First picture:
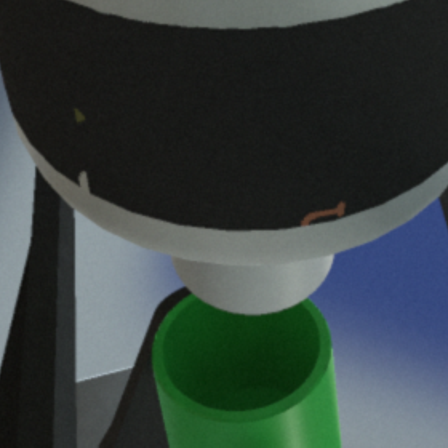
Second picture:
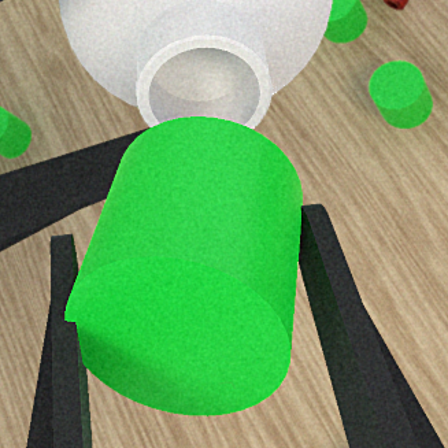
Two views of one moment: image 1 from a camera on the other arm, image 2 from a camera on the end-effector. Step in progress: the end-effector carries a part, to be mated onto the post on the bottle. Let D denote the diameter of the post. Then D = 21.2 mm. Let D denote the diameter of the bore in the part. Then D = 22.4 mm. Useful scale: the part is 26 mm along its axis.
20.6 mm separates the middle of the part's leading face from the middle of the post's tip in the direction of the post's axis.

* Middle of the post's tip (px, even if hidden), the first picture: [251, 243]
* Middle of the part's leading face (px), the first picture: [240, 343]
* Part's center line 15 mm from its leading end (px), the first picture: [251, 416]
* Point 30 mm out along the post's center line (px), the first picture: [255, 370]
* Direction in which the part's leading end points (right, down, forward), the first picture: [-0.13, -0.89, -0.44]
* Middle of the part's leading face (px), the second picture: [208, 192]
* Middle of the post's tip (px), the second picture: [204, 95]
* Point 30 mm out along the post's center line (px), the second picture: [216, 226]
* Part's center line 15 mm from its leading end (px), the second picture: [190, 269]
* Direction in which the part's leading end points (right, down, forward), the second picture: [0.22, -0.53, 0.82]
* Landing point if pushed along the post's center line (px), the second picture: [200, 108]
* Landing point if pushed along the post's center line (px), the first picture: [236, 252]
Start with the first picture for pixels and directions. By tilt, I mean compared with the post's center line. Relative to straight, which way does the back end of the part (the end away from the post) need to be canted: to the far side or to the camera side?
Far side
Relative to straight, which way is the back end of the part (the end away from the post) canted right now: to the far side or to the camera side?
Camera side
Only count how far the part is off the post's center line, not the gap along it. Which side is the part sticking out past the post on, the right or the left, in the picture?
left
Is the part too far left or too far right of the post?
left
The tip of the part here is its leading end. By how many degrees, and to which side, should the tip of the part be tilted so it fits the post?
4.7° to the right
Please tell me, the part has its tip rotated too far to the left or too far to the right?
Too far to the left.
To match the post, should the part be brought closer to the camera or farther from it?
Farther
